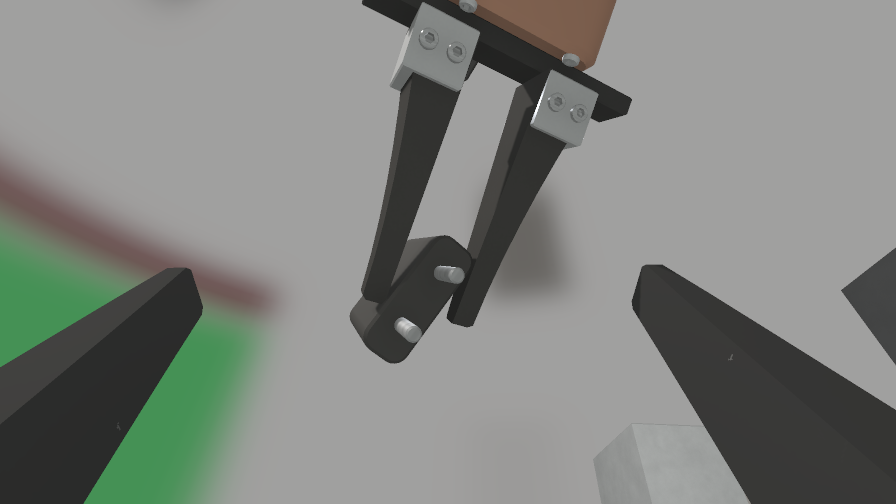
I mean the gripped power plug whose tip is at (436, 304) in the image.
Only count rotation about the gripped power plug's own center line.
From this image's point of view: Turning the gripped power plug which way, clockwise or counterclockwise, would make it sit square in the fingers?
counterclockwise
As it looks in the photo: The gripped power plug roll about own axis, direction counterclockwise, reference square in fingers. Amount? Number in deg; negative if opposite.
-21.1
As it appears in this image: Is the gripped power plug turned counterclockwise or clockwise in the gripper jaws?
clockwise
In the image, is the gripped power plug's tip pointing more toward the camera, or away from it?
toward
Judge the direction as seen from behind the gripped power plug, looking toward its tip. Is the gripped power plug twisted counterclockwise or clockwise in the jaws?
counterclockwise
